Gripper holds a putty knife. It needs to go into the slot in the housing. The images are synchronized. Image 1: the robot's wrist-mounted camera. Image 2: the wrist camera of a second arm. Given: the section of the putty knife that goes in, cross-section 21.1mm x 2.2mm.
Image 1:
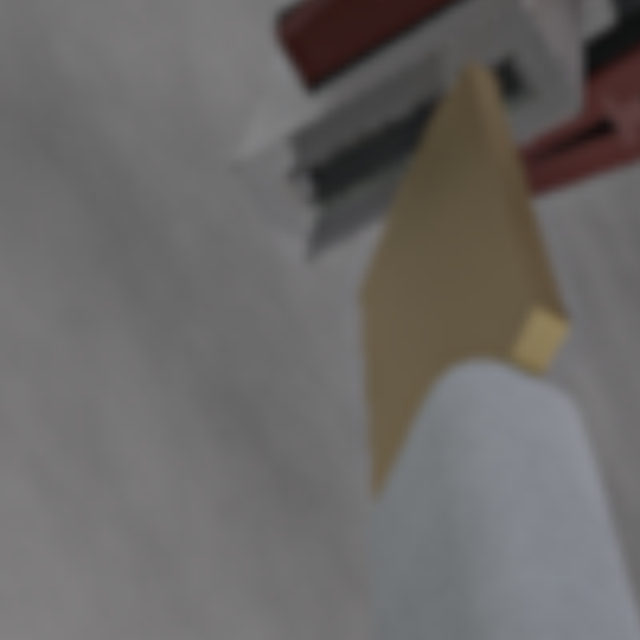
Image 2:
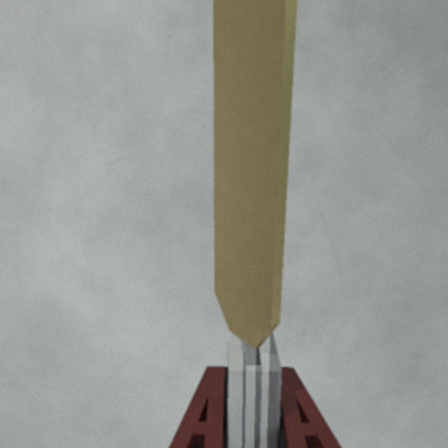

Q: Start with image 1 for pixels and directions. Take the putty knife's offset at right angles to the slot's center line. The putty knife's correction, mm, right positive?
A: -1.5 mm
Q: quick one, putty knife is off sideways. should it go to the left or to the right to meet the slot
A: to the left
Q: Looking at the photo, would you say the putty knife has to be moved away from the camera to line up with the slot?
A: No
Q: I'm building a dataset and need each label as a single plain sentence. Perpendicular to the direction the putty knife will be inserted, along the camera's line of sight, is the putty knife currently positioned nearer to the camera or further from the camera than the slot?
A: It is positioned further from the camera.
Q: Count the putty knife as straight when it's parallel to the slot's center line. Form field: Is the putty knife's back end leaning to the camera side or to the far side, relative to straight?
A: The back end leans 5° to the camera side.
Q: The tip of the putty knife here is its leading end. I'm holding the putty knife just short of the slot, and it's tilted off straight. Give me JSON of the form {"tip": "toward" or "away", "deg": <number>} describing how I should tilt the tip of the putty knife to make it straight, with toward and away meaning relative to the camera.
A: {"tip": "toward", "deg": 5}
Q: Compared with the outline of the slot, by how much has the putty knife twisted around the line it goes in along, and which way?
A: Anticlockwise, 34°.
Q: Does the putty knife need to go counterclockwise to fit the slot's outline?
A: No
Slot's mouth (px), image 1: (406, 139)
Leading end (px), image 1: (420, 158)
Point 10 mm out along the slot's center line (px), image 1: (398, 177)
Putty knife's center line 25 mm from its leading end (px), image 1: (434, 242)
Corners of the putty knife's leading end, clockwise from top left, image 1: (439, 103), (451, 109), (401, 213), (390, 207)
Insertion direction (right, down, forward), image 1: [0.01, -0.54, 0.84]
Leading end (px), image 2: (244, 339)
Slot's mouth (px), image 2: (252, 343)
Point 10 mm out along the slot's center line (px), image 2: (252, 299)
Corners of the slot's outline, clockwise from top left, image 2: (243, 326), (256, 326), (262, 363), (246, 363)
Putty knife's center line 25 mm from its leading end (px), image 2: (246, 228)
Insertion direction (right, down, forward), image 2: [0.00, 0.96, 0.27]
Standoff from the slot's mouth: 1.1 mm
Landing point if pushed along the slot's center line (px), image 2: (243, 343)
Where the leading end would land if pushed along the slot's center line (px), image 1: (421, 154)
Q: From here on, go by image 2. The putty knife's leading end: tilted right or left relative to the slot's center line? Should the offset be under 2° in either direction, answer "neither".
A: neither
